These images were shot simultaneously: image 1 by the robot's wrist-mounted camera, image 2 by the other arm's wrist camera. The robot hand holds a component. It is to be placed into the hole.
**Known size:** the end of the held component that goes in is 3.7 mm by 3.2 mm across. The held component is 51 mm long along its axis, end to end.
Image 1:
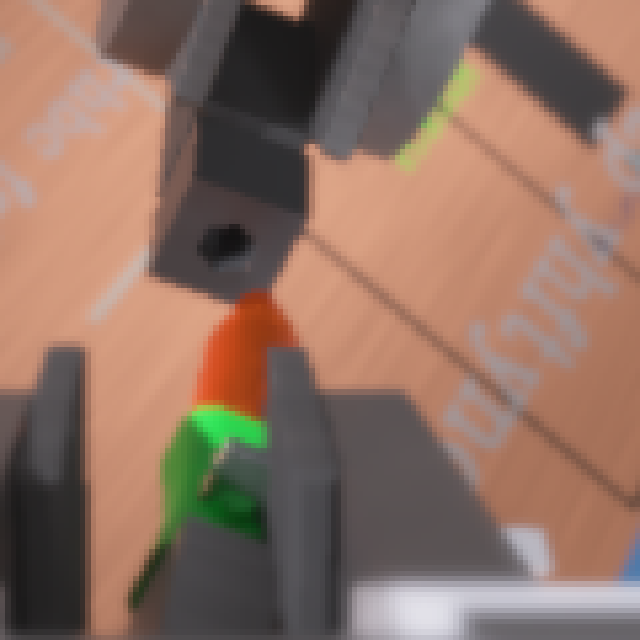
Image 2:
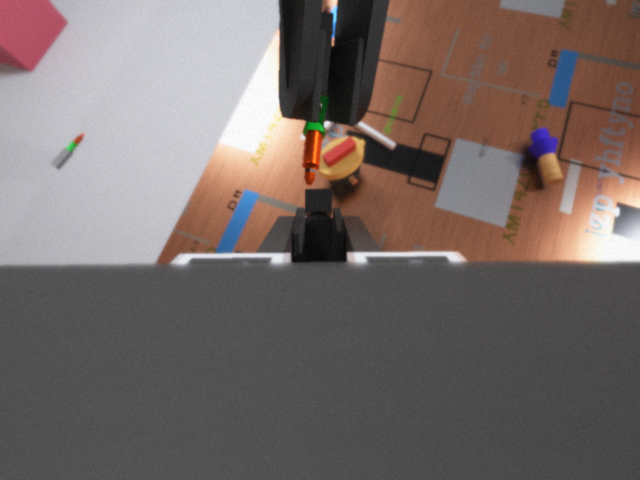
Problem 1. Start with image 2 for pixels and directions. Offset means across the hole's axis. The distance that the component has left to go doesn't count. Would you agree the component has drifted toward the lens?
No
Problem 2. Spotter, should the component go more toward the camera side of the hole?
Yes
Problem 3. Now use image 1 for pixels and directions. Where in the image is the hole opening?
(226, 248)
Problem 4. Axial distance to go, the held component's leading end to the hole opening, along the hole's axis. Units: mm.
3 mm
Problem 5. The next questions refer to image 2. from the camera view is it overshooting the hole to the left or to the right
to the left
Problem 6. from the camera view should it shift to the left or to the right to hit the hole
to the right
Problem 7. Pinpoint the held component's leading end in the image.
(308, 184)
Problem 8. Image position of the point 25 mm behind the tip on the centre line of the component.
(316, 104)
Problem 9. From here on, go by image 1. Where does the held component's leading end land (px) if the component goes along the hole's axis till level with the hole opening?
(262, 274)
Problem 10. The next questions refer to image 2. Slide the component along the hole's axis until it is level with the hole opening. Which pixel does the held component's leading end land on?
(308, 193)
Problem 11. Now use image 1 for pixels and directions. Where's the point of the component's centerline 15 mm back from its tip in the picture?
(228, 457)
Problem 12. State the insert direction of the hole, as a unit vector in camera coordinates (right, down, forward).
[0.05, -0.72, 0.69]
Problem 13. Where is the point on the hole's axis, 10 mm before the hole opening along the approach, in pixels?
(218, 354)
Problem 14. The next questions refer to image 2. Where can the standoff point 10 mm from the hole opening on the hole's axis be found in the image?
(318, 159)
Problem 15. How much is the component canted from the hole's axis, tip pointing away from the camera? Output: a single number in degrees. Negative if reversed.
1
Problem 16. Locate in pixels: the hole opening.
(318, 192)
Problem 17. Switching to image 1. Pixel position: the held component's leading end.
(261, 300)
